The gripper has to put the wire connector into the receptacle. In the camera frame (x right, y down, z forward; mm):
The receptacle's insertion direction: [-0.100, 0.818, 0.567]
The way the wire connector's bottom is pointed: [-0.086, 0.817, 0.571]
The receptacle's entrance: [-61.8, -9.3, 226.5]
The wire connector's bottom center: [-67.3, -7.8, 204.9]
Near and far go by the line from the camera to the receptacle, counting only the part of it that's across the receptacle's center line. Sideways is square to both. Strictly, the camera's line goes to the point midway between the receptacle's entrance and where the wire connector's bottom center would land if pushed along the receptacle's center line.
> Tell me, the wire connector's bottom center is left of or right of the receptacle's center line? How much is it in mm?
Left, 12 mm
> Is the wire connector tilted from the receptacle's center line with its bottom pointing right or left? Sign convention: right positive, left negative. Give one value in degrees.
1
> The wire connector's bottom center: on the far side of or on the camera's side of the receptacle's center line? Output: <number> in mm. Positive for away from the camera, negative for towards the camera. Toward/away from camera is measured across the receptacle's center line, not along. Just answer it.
-16
